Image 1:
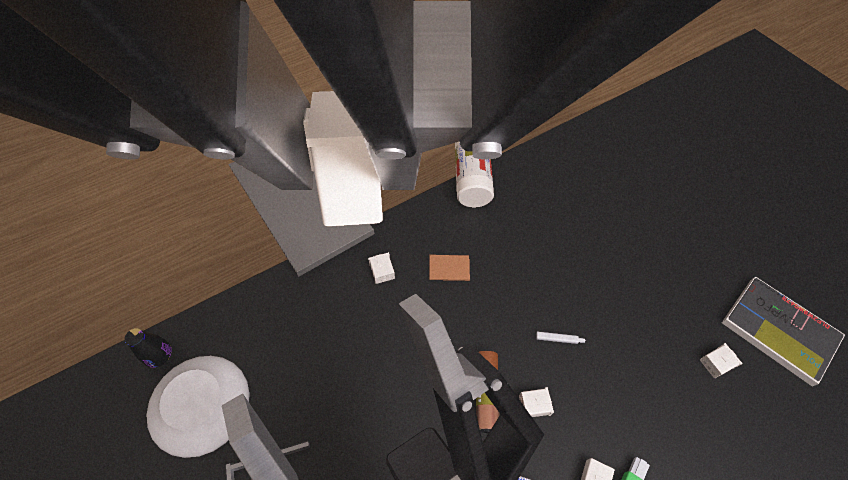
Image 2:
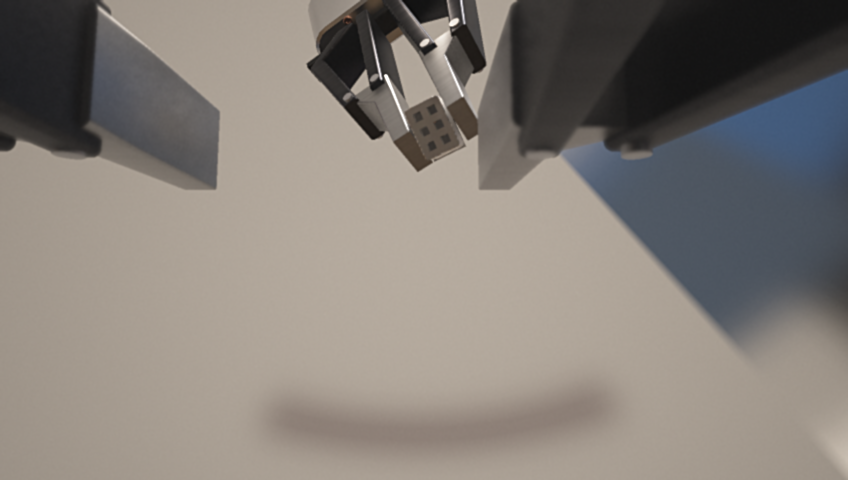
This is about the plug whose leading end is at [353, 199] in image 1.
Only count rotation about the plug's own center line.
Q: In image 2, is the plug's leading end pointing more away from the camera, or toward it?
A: toward
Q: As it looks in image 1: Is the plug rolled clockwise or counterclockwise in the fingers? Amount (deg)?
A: 6 degrees counterclockwise
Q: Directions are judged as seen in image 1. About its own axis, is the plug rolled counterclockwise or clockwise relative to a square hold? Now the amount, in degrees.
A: 6 degrees counterclockwise
